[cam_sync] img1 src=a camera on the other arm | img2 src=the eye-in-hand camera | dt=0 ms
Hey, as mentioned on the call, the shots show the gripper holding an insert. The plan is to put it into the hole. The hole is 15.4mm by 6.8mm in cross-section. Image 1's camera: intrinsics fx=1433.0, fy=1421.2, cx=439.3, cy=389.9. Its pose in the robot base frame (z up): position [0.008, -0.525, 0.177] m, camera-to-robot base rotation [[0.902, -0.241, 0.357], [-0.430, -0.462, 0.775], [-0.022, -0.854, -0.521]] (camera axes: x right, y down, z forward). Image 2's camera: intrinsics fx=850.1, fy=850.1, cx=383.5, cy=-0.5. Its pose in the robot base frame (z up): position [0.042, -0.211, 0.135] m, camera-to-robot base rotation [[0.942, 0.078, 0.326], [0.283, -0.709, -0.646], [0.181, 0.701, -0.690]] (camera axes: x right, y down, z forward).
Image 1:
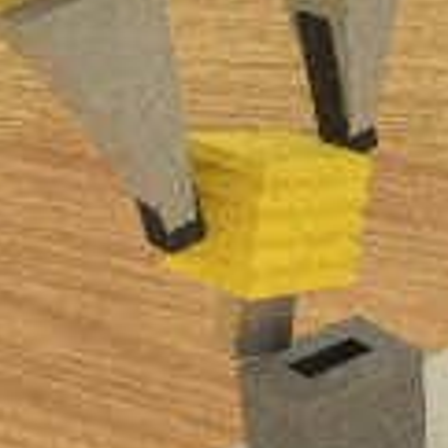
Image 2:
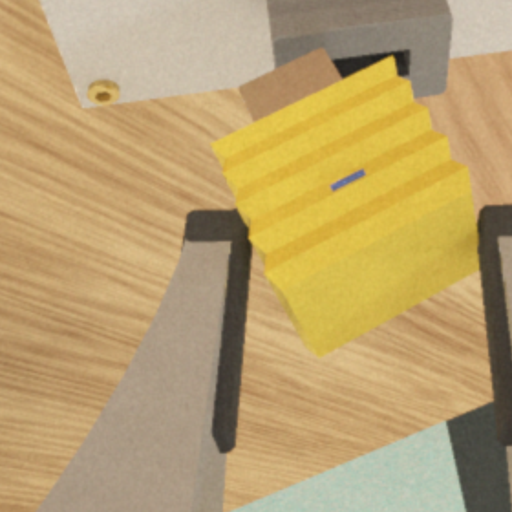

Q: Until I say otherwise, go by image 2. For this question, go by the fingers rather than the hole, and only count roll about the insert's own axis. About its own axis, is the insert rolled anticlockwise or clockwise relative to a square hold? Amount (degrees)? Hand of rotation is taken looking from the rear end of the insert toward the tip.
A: 10° anticlockwise

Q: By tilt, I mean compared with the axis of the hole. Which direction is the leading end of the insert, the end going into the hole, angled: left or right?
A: left

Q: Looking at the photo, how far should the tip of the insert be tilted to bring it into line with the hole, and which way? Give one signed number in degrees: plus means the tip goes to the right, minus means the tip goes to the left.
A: 16°

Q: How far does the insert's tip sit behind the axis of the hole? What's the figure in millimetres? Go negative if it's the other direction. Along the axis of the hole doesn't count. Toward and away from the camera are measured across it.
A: -6.7

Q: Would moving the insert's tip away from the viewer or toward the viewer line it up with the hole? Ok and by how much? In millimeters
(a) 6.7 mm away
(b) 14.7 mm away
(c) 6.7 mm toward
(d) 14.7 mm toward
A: a

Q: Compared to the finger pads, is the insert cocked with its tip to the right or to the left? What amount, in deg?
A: 24° left

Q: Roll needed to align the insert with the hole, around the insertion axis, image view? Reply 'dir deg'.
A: cw 9

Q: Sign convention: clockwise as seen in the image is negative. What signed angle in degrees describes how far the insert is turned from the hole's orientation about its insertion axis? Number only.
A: 9

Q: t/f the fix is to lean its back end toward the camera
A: false

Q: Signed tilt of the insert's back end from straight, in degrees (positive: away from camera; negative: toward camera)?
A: -2°

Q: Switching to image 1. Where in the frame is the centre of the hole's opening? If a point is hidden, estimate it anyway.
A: (330, 357)

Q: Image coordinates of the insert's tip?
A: (251, 350)

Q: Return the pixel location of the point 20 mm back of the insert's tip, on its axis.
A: (263, 243)

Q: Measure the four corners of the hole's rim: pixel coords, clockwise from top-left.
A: (285, 365), (351, 336), (374, 349), (308, 379)

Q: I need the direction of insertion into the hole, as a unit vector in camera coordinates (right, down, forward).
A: [0.02, 0.85, 0.52]

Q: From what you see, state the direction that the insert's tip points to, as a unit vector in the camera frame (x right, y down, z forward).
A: [-0.15, 0.93, 0.32]

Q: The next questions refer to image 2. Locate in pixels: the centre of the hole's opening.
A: (364, 68)

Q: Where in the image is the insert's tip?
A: (284, 77)

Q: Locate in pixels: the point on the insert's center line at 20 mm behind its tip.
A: (336, 174)

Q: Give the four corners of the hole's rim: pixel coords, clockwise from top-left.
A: (317, 61), (410, 48), (409, 75), (318, 88)

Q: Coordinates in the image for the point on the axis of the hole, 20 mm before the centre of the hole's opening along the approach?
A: (386, 170)

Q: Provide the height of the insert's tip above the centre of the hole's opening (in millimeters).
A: 4.3

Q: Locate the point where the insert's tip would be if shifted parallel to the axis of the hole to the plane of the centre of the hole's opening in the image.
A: (281, 56)

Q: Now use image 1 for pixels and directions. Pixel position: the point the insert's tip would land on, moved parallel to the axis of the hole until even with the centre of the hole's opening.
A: (253, 371)
